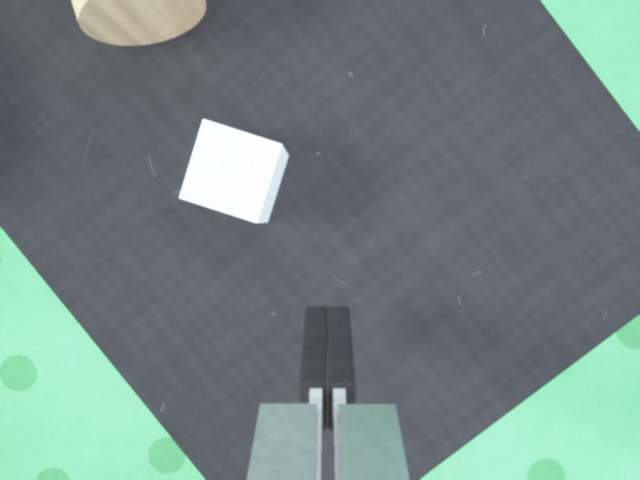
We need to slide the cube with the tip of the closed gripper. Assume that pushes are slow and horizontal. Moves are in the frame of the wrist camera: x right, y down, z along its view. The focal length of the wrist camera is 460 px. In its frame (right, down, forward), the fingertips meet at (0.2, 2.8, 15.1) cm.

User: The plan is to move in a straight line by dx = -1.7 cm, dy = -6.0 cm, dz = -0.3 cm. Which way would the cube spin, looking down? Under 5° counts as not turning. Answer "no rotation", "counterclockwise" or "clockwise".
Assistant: counterclockwise
